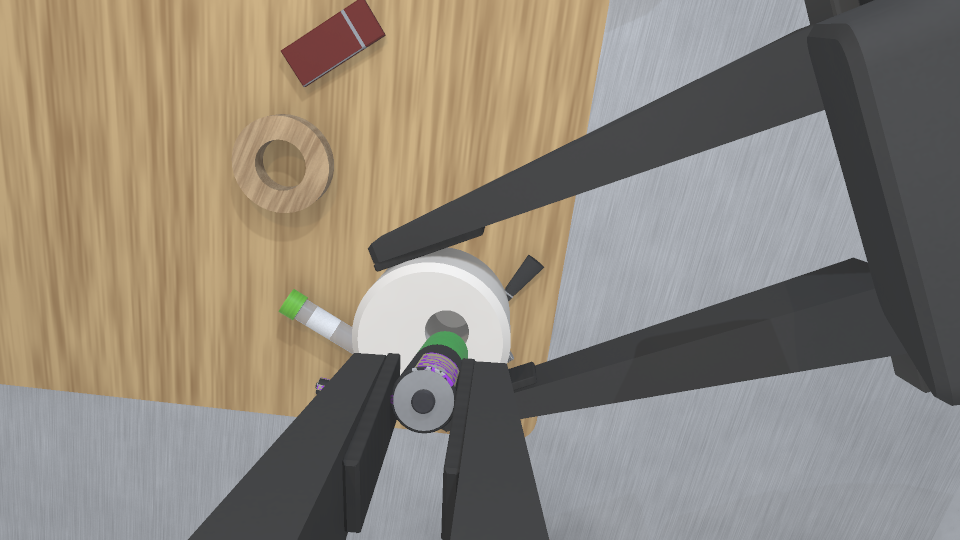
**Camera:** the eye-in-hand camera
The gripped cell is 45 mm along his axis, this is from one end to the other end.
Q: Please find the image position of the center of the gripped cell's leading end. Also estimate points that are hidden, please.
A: (445, 354)
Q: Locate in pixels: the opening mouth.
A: (446, 331)
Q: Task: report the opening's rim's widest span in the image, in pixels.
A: 44 px
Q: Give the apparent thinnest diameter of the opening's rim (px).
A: 42 px
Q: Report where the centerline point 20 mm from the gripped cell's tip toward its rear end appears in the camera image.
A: (437, 370)
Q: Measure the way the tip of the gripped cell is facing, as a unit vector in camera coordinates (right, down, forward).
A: [0.03, -0.02, 1.00]
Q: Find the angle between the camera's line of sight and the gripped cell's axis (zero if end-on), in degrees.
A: 10.3°
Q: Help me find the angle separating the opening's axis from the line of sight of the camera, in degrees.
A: 18.7°
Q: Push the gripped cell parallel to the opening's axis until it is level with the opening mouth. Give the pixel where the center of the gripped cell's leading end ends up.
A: (449, 336)
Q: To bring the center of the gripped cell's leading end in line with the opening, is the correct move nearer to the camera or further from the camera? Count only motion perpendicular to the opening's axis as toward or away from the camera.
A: nearer
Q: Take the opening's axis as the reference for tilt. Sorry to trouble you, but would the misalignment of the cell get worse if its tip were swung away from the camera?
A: Yes
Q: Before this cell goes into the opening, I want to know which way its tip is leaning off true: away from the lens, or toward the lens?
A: Away from the lens
